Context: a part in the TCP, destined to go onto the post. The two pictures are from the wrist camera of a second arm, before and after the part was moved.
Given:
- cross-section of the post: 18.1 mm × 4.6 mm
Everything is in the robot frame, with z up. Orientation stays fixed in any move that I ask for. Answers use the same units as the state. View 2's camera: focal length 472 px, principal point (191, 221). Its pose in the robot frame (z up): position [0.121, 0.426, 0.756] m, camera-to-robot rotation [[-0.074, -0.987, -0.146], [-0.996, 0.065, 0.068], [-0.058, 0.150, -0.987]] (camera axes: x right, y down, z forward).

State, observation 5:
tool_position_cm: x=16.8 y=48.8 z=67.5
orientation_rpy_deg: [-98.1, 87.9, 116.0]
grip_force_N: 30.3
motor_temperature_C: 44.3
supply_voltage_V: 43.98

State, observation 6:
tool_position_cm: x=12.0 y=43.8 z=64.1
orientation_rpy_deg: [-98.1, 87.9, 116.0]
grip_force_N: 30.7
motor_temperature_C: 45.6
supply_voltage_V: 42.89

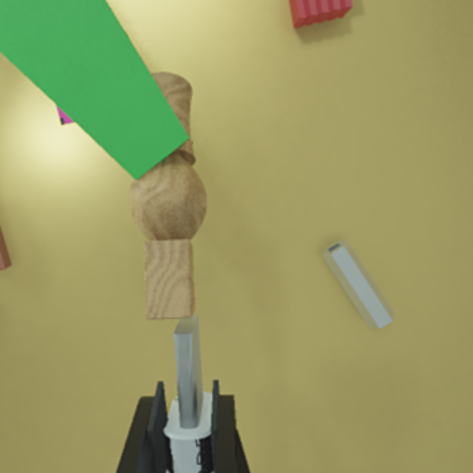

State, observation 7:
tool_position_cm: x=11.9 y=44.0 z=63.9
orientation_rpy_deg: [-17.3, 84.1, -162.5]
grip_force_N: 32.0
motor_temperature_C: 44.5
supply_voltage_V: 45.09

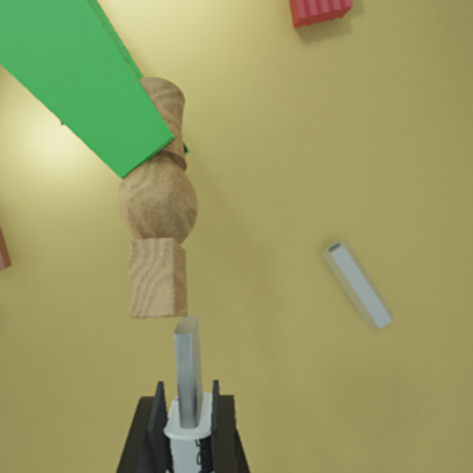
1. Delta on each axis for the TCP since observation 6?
x=-0.1 y=0.2 z=-0.2

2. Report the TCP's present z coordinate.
63.9

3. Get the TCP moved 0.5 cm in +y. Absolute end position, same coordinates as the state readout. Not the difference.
x=11.9 y=44.5 z=63.9
